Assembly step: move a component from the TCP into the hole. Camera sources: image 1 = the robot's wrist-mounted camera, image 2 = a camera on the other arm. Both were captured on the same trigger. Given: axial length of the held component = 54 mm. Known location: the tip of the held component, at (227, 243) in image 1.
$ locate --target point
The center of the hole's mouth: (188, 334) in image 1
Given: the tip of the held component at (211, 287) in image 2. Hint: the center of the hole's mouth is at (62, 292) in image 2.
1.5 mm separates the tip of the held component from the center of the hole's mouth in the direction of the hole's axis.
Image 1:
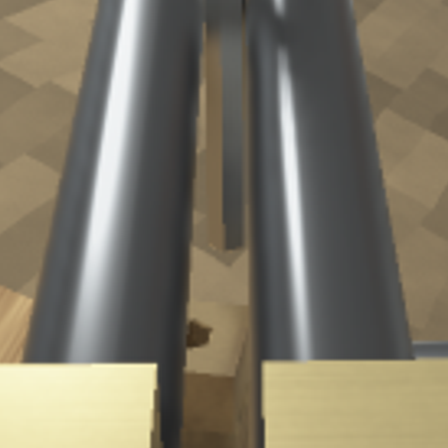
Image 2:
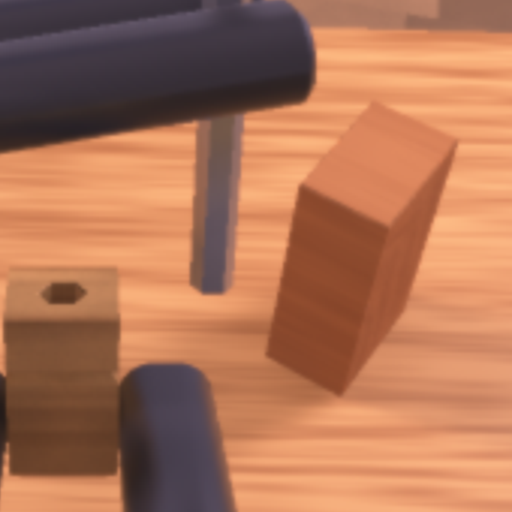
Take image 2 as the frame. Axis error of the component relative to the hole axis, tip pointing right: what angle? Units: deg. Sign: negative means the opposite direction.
0
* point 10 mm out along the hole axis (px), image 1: (186, 254)
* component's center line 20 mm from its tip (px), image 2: (219, 128)
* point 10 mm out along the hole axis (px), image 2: (61, 217)
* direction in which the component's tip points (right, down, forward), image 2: [0.00, 0.86, 0.51]
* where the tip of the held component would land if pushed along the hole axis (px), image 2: (210, 298)
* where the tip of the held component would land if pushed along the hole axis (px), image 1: (227, 254)
